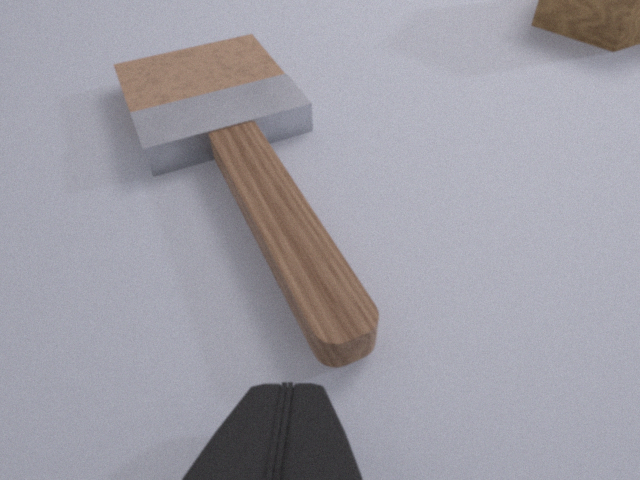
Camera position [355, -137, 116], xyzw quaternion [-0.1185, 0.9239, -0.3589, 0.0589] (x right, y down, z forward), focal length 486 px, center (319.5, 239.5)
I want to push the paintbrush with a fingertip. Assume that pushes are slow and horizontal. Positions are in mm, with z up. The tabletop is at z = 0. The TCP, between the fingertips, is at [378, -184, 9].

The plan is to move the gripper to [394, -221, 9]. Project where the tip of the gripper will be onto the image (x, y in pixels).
[272, 260]

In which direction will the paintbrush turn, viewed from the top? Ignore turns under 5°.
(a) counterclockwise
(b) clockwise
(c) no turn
c

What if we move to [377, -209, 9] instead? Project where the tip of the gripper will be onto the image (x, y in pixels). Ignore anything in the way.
[319, 304]
